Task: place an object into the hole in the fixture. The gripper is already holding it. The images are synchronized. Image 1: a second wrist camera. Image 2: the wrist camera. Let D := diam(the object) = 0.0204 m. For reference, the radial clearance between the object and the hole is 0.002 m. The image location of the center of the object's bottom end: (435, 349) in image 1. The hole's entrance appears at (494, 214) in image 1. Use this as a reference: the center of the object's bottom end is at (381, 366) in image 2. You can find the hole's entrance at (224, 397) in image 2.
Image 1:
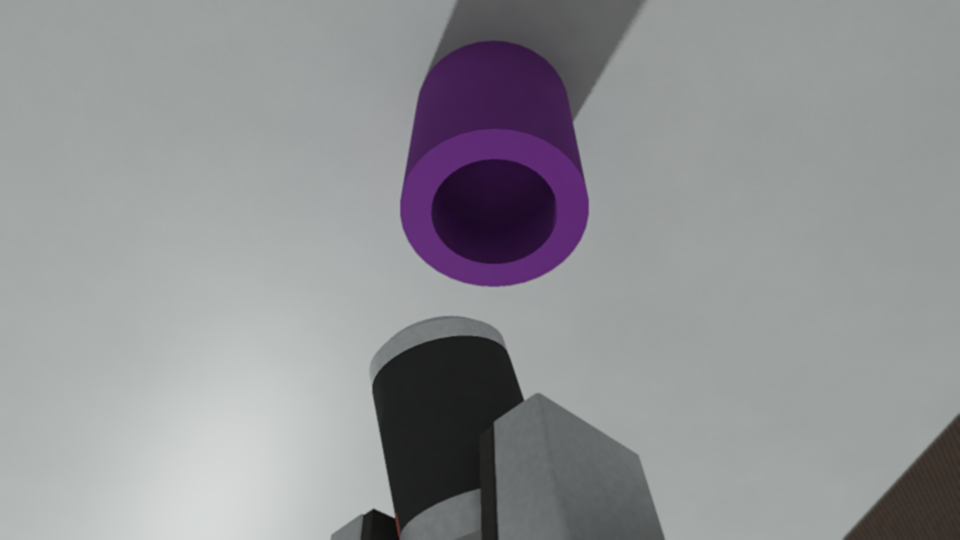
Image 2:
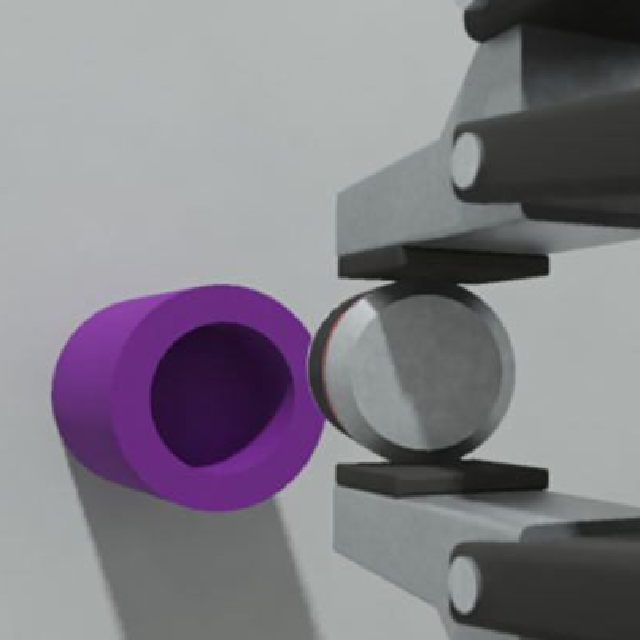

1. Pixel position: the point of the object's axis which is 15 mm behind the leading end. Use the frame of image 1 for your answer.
(458, 439)
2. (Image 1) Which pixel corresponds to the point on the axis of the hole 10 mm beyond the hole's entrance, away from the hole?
(494, 245)
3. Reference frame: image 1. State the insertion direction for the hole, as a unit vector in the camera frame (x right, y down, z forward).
[0.01, -0.62, 0.78]
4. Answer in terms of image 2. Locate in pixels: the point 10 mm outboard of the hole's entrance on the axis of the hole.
(247, 399)
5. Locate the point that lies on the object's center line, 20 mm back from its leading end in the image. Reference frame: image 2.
(406, 370)
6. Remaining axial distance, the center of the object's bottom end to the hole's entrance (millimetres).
38.3 mm
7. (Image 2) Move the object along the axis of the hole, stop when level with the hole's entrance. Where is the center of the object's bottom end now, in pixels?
(271, 366)
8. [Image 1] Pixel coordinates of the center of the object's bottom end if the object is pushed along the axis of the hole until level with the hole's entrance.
(446, 206)
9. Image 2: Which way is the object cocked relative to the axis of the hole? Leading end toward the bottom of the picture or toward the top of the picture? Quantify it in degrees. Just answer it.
2 degrees up
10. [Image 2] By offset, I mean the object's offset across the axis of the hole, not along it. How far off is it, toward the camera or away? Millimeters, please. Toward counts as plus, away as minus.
-7.8 mm
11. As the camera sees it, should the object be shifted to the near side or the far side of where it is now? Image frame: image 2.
the near side
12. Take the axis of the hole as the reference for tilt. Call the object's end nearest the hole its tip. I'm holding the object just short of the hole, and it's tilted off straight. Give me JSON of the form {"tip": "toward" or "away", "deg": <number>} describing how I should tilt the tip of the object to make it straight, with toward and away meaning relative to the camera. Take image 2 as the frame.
{"tip": "toward", "deg": 19}
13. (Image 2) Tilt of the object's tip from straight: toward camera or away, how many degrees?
Away, 19°
